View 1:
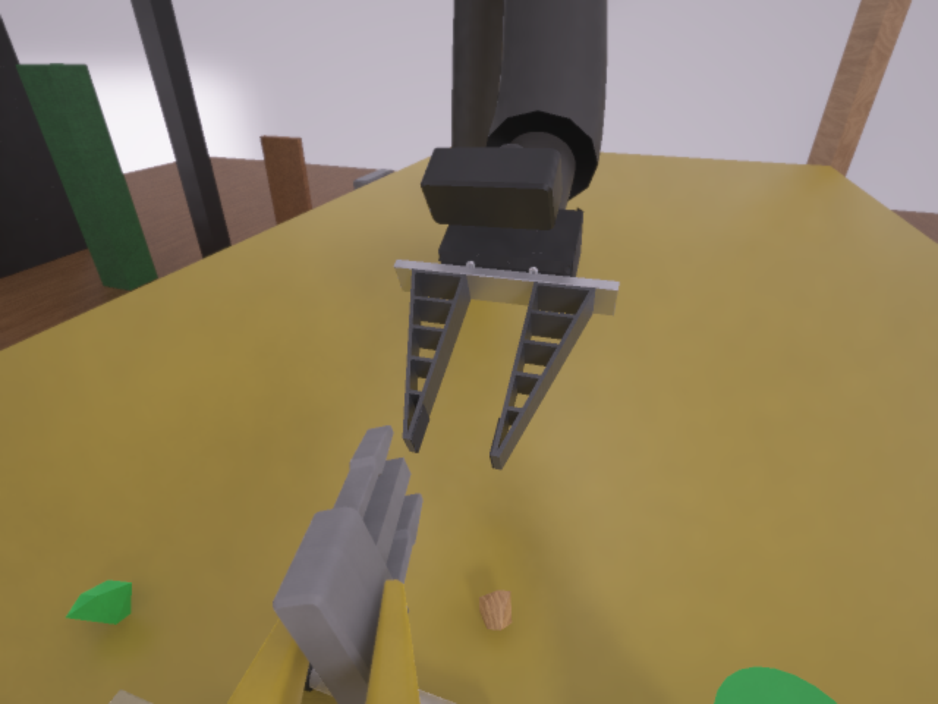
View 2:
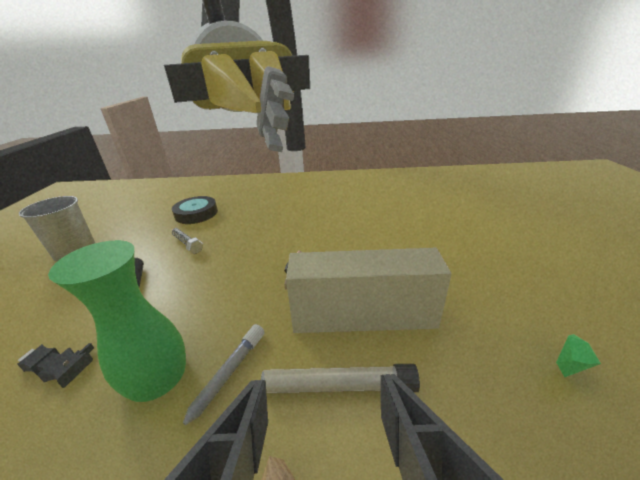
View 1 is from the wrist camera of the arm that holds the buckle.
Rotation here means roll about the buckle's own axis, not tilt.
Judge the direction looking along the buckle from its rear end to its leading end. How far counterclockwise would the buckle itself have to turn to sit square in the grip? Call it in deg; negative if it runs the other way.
-17

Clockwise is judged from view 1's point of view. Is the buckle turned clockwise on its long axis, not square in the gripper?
No

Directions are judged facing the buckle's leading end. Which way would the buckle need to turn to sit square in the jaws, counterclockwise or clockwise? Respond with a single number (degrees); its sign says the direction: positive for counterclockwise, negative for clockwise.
17
